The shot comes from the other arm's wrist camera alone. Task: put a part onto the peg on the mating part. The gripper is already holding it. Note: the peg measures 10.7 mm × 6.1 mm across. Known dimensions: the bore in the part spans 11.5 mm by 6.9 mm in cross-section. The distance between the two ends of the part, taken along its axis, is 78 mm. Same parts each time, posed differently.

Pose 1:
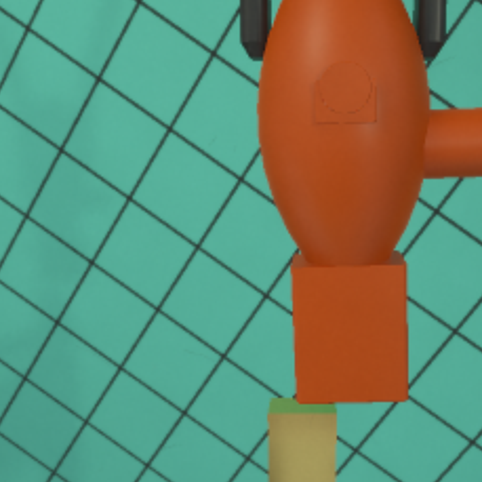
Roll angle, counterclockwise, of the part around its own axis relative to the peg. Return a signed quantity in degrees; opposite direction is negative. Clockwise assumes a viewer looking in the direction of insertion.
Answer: 0
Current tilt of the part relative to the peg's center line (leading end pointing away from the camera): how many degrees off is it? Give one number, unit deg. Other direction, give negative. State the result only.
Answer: -1
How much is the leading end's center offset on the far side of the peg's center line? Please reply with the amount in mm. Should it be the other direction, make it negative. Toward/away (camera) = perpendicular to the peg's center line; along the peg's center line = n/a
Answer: -5
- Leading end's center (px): [351, 389]
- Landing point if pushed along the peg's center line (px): [350, 420]

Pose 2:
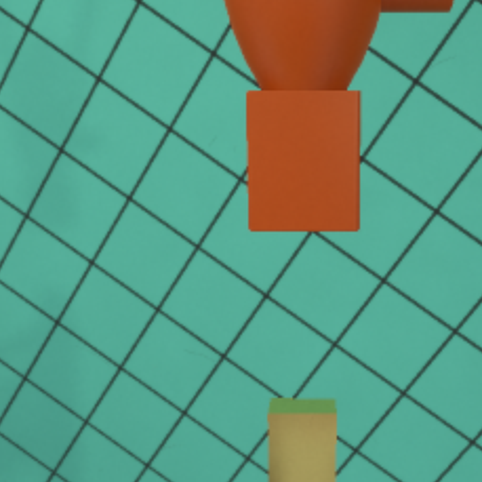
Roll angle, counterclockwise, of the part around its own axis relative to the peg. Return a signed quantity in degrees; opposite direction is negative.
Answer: 0
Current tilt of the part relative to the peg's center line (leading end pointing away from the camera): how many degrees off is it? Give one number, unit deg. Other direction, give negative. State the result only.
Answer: 0
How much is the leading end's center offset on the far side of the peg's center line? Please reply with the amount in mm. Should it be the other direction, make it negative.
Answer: 0
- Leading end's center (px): [305, 226]
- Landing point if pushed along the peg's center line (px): [305, 405]

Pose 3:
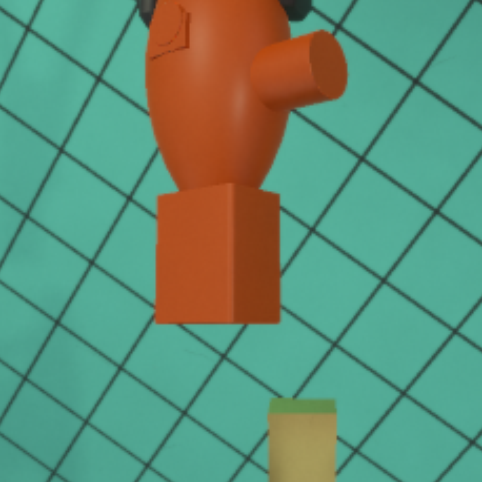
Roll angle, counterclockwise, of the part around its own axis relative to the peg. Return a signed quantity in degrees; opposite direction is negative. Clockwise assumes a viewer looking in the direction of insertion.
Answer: -35
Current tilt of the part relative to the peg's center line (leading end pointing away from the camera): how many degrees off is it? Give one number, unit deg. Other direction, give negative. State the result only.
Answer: -17
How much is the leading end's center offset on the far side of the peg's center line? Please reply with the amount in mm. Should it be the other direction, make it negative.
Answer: -2
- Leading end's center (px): [217, 324]
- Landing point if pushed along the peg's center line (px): [219, 413]

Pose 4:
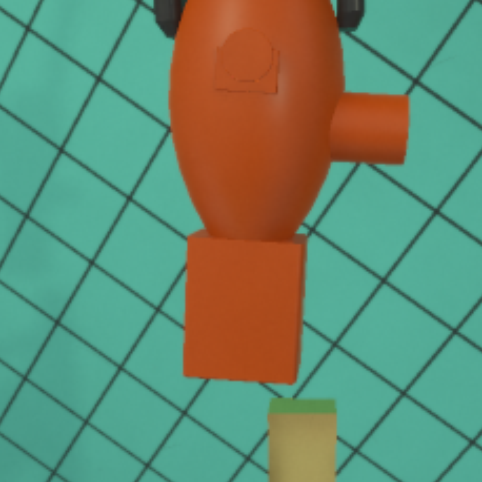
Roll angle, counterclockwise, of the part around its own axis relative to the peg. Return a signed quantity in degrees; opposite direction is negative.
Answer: -2
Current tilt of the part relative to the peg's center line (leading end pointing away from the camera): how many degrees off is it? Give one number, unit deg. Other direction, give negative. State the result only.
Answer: -2
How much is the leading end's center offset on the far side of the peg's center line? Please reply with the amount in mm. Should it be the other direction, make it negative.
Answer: -6
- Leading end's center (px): [244, 369]
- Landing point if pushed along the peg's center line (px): [245, 424]

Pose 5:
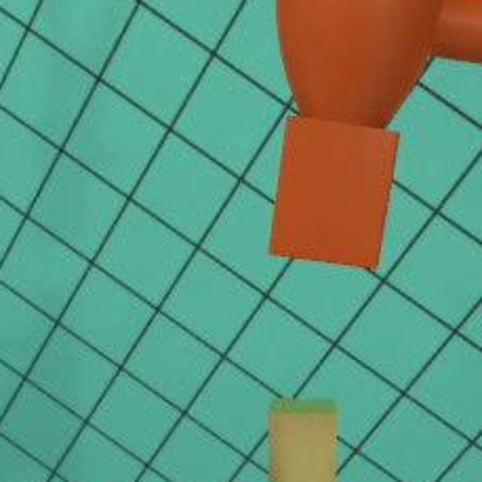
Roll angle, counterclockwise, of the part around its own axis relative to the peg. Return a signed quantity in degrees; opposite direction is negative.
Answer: +2
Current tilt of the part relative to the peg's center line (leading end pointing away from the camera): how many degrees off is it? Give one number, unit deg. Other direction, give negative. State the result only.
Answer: 0
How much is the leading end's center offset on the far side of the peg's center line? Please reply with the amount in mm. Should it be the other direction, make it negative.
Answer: -1
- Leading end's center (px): [321, 254]
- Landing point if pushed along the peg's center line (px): [321, 408]

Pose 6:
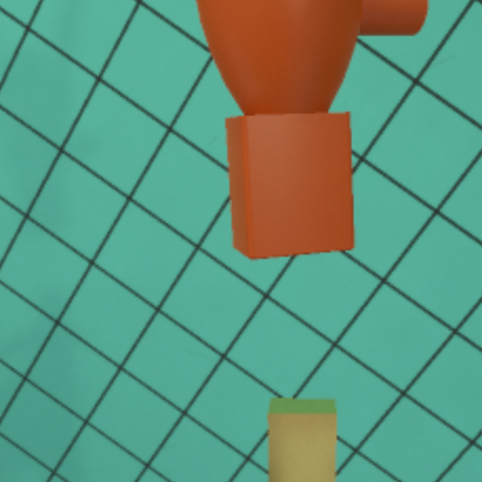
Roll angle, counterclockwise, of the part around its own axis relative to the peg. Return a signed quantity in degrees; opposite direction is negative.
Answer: +20
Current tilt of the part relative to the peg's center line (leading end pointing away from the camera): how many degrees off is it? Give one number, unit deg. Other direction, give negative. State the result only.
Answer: -1
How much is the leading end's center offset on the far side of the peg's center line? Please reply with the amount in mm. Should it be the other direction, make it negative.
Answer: -1
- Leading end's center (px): [292, 249]
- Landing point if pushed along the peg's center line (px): [293, 409]

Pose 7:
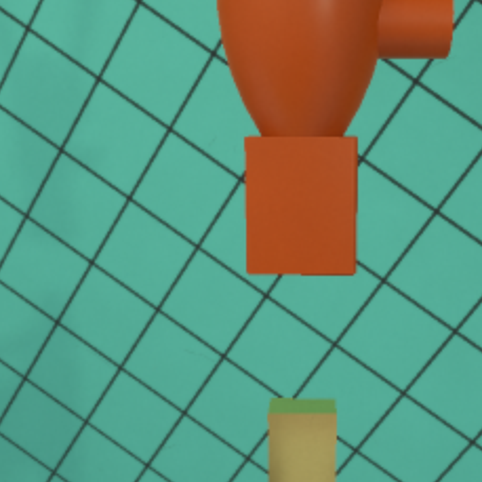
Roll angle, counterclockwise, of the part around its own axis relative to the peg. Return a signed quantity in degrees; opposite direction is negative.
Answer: 0
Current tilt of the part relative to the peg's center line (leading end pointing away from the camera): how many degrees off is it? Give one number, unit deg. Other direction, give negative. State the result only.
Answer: 0
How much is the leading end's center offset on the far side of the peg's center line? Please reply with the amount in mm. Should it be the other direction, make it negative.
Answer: 0
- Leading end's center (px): [302, 267]
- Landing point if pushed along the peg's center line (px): [302, 405]

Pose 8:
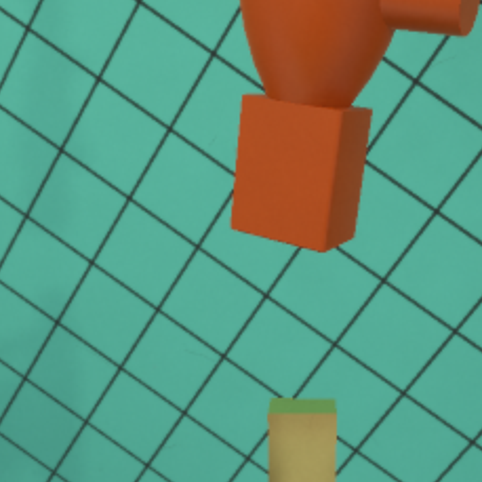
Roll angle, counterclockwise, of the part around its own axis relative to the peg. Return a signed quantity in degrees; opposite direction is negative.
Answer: -25
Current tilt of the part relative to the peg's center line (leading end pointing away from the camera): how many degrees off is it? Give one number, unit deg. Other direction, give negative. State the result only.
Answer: +6
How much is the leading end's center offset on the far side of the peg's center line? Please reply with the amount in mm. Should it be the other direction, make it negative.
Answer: 0
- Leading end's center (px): [292, 233]
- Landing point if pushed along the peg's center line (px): [293, 406]
